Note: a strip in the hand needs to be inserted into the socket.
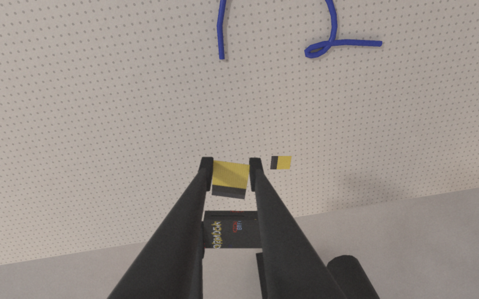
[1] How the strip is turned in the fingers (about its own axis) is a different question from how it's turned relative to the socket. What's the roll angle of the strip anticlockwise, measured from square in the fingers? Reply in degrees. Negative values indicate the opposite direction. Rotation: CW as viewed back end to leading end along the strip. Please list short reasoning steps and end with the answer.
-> Across its leading end, its midline runs from x=212, y=194 to x=244, y=199
Square in the fingers, that would run from x=212, y=196 to x=244, y=197
So it's rolled about 6° clockwise
Answer: -6
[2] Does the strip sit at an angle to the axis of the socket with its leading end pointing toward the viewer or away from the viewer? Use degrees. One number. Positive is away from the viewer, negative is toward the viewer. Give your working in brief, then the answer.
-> If it were straight, the strip would be seen about 53° from end-on
It's seen about 45° from end-on
Its back end leans 53 - 45 = 8° toward the viewer, so its leading end points away from the viewer
Answer: 8
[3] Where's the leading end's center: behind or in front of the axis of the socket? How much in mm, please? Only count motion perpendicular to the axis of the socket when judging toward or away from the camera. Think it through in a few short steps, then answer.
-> Leading end at x=228, y=197, socket at x=227, y=215
Gap along the axis ≈ 16.6 mm
Pushed straight in, it lands at x=227, y=215
Its miss has a component of 0.0 px away from the viewer
Scale that way ≈ 0.93 px/mm
Offset = 0.0 / 0.93 = 0.0 mm
Answer: 0.0 mm
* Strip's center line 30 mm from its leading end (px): x=231, y=163
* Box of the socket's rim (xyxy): [211, 214, 244, 216]
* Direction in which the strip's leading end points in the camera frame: [-0.11, 0.83, 0.55]
